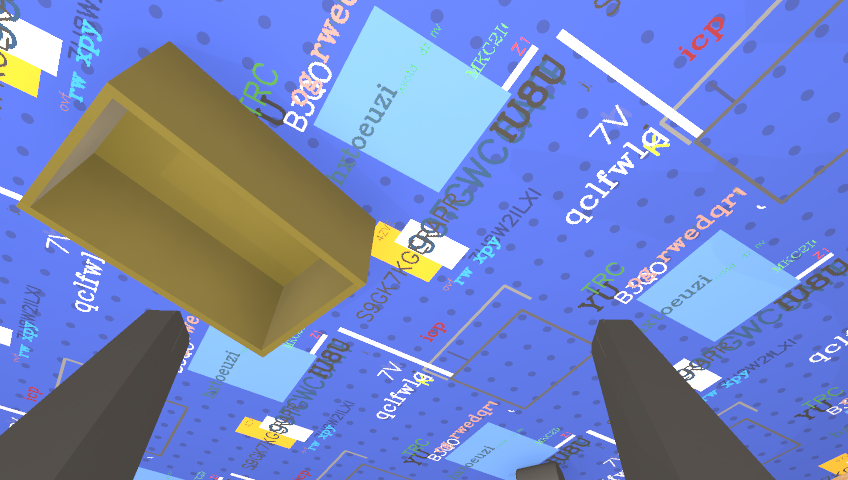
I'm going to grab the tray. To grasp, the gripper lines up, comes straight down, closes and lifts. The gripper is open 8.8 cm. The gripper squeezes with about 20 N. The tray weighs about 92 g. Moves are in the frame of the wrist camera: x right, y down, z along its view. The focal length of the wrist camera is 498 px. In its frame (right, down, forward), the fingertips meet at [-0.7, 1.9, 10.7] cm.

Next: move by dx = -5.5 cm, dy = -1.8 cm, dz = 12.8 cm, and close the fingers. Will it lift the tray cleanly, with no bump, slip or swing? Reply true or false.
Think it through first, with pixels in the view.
Open fingertips: [197, 240] and [384, 244]
Their height above the table: 3.2 cm
Way in: clear.
The fingers overlap it by 1.9 cm from their tips.
Width at the pads: 1.4 cm
Once gripped, the pads press on it head-on.
Weight: about 92 g
Center of mass: [224, 207], 5.9 cm horizontally from the middle of where it's gripped
The pads can hold that.
Answer: true
